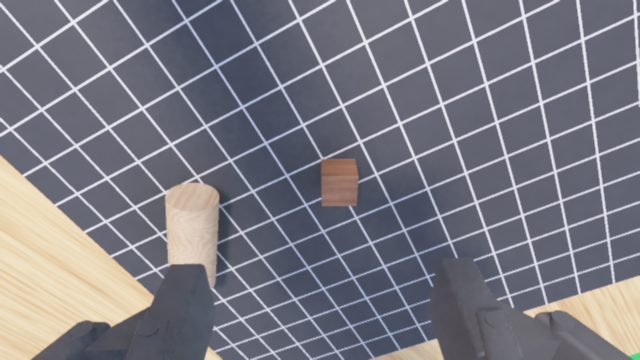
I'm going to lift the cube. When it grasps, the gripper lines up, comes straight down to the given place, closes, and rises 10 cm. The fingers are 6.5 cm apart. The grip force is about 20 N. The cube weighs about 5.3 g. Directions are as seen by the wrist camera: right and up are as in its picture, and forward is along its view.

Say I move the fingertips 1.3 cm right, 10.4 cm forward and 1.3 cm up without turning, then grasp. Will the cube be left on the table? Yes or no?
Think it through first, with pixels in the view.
Open fingertips: [287, 213] and [399, 210]
Their height above the table: 2.6 cm
Way in: clear.
Between the pads: nothing. They close 0.6 cm short of it.
Answer: Yes
